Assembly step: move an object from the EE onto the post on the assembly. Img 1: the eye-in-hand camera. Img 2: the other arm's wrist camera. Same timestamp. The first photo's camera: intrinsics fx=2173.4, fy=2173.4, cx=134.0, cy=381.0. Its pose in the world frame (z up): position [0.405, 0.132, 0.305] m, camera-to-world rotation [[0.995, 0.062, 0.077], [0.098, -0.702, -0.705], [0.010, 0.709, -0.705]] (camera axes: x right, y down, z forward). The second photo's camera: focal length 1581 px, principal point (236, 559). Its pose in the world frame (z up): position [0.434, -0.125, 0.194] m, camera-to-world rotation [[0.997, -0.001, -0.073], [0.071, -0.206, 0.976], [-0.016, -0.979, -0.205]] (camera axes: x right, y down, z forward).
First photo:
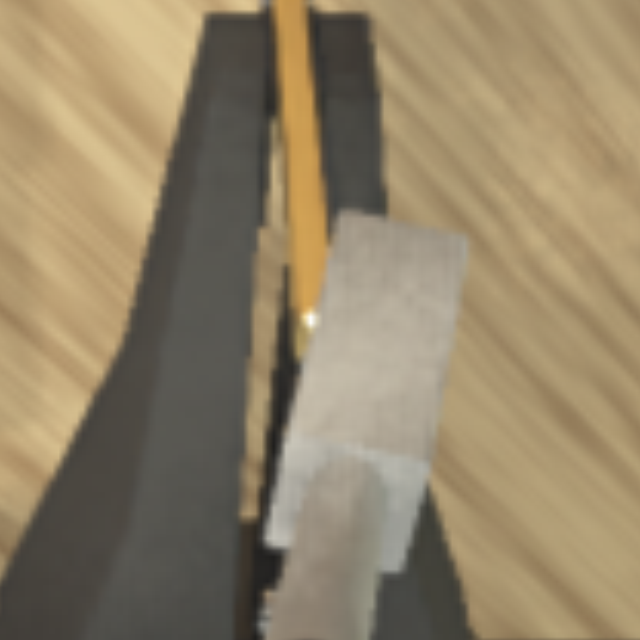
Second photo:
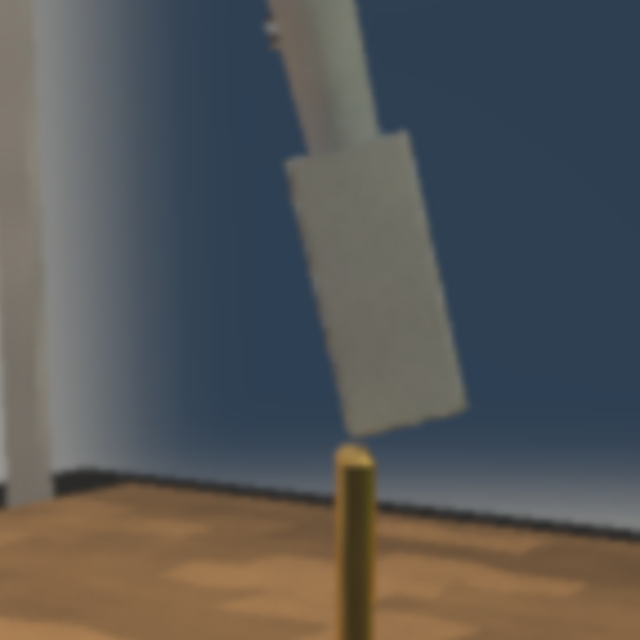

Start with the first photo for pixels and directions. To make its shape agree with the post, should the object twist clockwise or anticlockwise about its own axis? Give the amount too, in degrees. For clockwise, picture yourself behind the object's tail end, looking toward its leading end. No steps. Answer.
3 deg anticlockwise
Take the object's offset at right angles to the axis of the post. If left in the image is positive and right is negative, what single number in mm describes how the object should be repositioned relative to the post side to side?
+6.7 mm
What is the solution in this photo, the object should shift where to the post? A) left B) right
A
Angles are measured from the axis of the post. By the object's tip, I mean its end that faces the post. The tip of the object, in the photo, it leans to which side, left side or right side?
right
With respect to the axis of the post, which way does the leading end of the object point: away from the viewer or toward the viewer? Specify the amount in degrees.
4 deg away
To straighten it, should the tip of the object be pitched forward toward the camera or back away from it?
The tip should be pitched forward toward the camera.
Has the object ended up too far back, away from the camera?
No
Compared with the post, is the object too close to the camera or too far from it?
Too close
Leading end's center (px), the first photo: (391, 279)
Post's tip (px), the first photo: (315, 344)
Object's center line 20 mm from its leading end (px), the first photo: (353, 466)
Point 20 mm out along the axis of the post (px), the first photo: (331, 538)
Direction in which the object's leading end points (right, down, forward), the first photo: [0.22, -0.72, 0.66]
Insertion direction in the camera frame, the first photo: [-0.01, -0.76, 0.65]
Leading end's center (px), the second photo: (404, 412)
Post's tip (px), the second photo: (355, 449)
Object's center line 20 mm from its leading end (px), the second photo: (354, 191)
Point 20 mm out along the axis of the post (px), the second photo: (356, 207)
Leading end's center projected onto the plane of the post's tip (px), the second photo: (404, 427)
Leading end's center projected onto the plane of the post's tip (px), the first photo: (390, 267)
